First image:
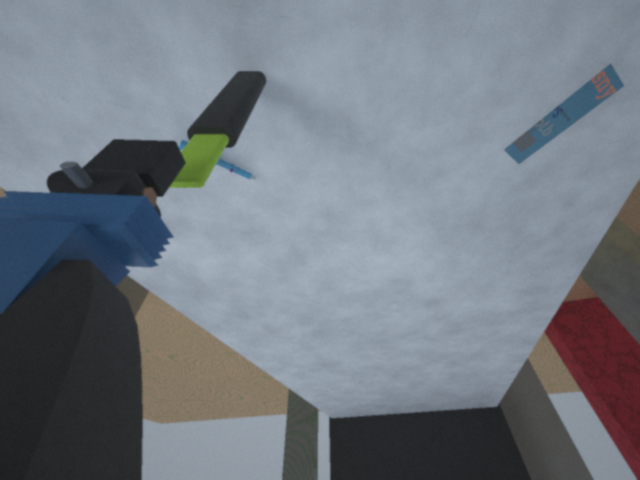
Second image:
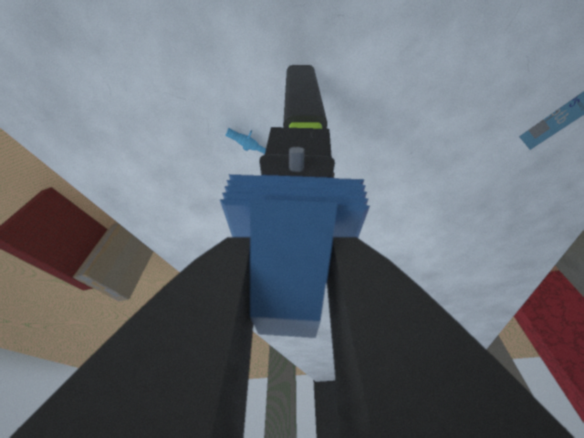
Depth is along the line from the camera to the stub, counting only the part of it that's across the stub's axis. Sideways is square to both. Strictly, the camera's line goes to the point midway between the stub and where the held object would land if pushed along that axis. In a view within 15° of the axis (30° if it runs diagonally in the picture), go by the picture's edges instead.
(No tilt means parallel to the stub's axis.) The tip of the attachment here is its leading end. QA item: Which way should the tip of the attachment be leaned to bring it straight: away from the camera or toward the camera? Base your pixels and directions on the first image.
The tip should be leaned 6° away from the camera.

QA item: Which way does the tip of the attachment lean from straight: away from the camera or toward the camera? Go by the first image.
The tip leans 6° toward the camera.

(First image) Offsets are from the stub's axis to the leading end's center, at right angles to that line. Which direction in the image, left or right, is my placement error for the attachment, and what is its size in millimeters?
Left, 13.6 mm

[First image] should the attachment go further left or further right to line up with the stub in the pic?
further right

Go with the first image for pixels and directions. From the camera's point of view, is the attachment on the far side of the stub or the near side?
The near side

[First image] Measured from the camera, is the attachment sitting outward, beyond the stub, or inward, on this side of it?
Inward
